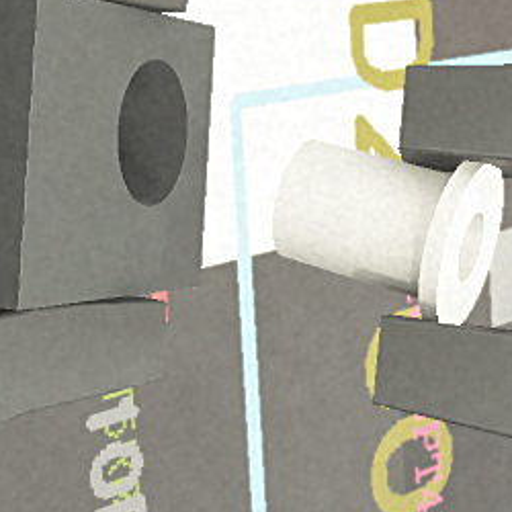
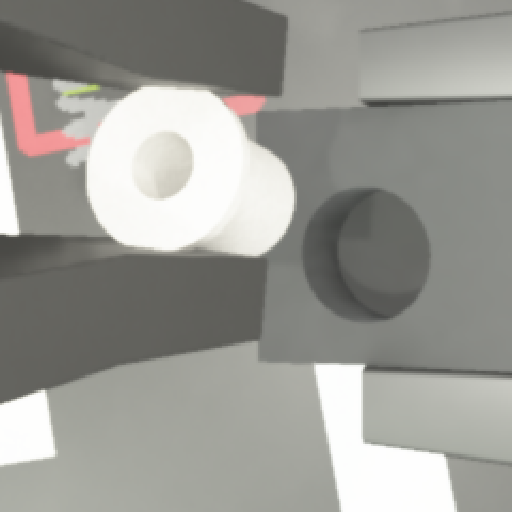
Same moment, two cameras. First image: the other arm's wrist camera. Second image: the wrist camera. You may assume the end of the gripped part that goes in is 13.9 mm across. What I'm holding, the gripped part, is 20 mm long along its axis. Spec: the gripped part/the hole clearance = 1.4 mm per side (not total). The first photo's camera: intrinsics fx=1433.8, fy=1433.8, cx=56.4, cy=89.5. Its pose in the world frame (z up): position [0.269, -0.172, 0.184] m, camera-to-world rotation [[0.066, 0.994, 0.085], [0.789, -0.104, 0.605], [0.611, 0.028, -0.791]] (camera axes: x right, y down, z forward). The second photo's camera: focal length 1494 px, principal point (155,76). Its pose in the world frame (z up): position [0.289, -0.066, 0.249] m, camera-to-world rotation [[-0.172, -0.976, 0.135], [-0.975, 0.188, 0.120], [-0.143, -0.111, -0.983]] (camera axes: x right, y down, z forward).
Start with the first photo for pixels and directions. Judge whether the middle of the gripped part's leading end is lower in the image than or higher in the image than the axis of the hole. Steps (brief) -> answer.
Leading end at (300,197), hole at (154,132)
Gap along the axis ≈ 13.9 mm
Pushed straight in, it lands at (191,189)
Its miss has a component of 53.5 px toward the bottom of the picture
Scale that way ≈ 8.58 px/mm
Offset = 53.5 / 8.58 = 6.2 mm
=> Lower
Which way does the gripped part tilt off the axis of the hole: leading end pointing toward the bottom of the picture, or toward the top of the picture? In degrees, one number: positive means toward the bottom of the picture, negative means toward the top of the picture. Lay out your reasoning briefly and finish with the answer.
Leading end at (300,197)
20 mm back along its center line: (469,246)
If it were straight, that would be at (475,212)
The difference has a component of 34.4 px toward the bottom of the picture
At about 9.36 px/mm, that's 34.4 / 9.36 = 3.7 mm
Its rear end leans asin(3.7 / 20) = 11° that way, so its leading end points toward the top of the picture
=> -11
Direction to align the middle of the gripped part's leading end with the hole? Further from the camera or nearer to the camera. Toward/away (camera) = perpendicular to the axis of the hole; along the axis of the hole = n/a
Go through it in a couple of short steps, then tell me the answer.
The first photo: leading end at (300,197), hole at (154,132)
The second photo: leading end at (239,202), hole at (364,254)
Let g be the gap along the axis, d the offset away from the first photo's camera, and s the offset downward in the first photo
s ≈ 6.2 mm
In the first photo it looks 17.1 mm out along the axis: 0.88 g + 0.47 d - 0.01 s = 17.1
In the second photo it looks 14.3 mm out along the axis: 0.35 g + 0.93 d - 0.07 s = 14.3
Solving: g = 13.8 mm, d = 10.6 mm
=> Nearer
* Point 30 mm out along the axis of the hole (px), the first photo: (412,148)
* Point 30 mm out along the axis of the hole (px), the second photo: (264,259)
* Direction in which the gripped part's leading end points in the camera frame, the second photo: [0.46, 0.27, 0.85]
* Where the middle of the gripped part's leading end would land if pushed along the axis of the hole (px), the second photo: (286,203)
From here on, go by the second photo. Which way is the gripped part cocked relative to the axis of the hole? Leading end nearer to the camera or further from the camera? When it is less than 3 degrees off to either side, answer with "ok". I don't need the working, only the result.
ok
